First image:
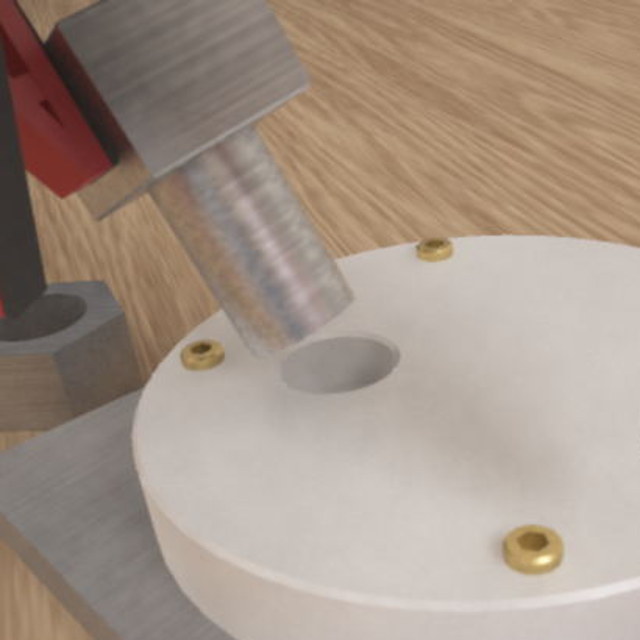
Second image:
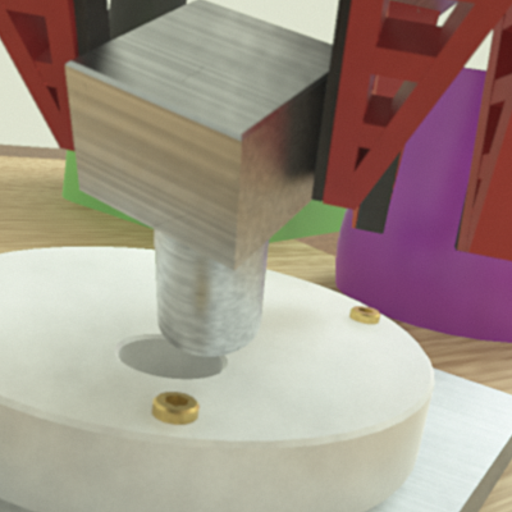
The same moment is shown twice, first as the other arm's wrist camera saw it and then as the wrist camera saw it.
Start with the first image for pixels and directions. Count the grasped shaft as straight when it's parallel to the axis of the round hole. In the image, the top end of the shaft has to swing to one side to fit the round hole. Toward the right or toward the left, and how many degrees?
Toward the right, 23.1°

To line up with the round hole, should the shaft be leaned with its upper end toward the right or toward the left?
Its upper end should be leaned toward the right.

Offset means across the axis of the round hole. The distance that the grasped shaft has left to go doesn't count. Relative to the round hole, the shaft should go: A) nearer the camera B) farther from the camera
B

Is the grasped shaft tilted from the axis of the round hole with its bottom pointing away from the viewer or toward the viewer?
Toward

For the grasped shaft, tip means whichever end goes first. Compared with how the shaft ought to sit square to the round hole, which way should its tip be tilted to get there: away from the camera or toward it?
Away from the camera
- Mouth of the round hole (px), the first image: (337, 360)
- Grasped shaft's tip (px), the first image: (304, 326)
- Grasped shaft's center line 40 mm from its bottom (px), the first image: (149, 74)
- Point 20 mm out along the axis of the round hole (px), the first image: (320, 239)
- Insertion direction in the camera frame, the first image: [0.10, 0.81, 0.58]
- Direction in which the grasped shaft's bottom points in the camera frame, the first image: [0.50, 0.81, 0.31]
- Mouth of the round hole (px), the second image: (171, 355)
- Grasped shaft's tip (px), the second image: (209, 316)
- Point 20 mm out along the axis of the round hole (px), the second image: (187, 244)
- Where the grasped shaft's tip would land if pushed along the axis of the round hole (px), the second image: (202, 364)
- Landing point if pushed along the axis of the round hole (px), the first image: (312, 377)

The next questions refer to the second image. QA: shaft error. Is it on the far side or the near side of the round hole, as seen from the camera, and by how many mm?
Near side, 2.3 mm

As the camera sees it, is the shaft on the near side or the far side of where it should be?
the near side

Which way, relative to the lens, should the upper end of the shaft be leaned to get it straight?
Away from the lens

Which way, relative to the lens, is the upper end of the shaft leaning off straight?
Toward the lens

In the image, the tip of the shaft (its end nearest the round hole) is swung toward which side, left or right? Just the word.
right
